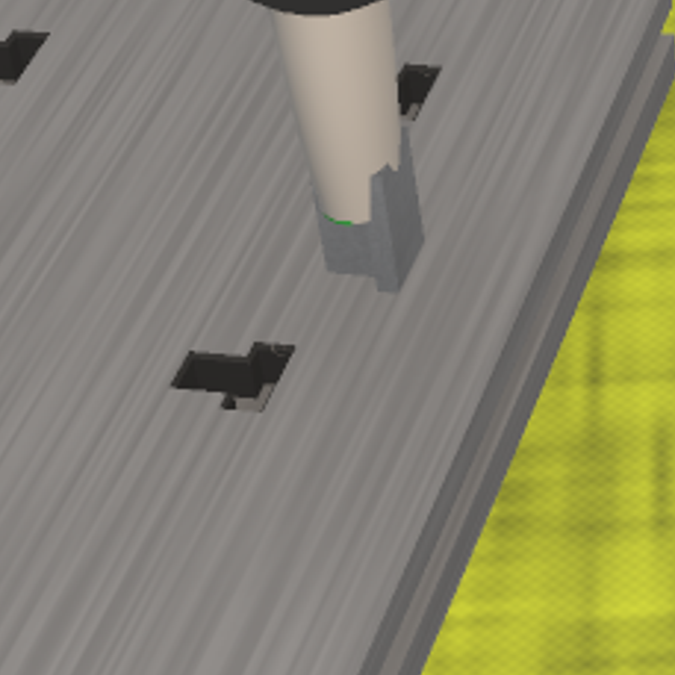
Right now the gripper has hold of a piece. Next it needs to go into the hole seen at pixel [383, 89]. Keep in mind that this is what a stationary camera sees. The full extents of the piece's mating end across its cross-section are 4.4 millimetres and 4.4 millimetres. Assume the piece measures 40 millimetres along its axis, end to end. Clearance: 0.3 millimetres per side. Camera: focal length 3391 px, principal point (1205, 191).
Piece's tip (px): (372, 265)
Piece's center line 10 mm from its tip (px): (348, 115)
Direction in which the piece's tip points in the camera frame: [-0.02, 0.80, 0.60]
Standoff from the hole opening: 3.9 mm
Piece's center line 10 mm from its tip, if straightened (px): (348, 115)
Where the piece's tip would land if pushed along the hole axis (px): (381, 321)
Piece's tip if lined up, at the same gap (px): (375, 35)
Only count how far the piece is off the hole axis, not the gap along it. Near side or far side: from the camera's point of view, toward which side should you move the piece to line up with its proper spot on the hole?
Far side
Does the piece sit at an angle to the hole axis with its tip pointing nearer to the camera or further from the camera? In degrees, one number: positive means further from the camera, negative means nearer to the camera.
0
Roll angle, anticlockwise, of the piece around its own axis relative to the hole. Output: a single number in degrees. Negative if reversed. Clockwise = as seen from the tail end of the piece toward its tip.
0
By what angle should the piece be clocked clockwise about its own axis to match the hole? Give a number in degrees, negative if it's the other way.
0
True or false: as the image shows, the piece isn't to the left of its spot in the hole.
False
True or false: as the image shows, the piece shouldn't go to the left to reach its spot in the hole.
True
